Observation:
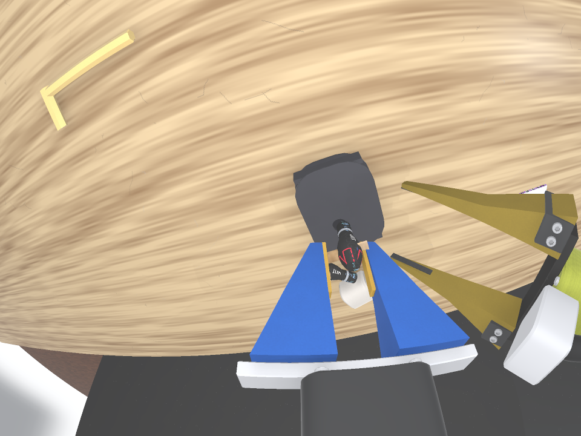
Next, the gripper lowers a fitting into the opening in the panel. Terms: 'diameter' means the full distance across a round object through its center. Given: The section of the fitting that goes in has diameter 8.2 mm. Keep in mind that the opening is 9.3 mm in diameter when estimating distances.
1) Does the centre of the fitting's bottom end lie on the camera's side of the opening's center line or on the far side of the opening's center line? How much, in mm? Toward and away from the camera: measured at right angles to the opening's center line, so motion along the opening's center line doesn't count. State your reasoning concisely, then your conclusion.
Tip at (343, 226), opening at (339, 224)
Gap along the axis ≈ 12.6 mm
Pushed straight in, it lands at (340, 214)
Its miss has a component of 10.1 px towards the camera
Scale that way ≈ 1.27 px/mm
Offset = 10.1 / 1.27 = 8.0 mm
Final answer: 8.0 mm to the camera's side

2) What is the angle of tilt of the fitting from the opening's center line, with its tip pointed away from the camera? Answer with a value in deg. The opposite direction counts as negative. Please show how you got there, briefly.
If it were straight, the fitting would be seen about 38° from end-on
It's seen about 35° from end-on
Its tail end leans 38 - 35 = 3° towards the camera, so its tip points away from the camera
Final answer: 3

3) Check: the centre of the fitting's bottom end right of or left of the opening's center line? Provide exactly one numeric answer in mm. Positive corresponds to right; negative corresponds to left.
2.1
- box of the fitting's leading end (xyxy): [336, 220, 349, 231]
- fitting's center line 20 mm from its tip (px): (348, 247)
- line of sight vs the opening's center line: 38°
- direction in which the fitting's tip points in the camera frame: [0.00, -0.52, 0.85]
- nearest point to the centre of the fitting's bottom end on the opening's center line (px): (342, 237)
